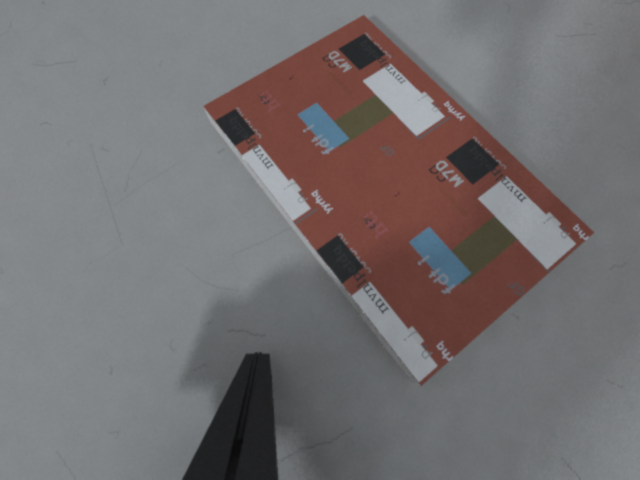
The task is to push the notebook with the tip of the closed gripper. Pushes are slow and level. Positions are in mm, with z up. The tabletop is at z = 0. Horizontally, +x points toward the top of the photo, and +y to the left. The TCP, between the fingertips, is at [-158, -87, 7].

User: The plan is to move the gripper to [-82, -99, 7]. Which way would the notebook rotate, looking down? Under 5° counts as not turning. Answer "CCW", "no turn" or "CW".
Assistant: CW
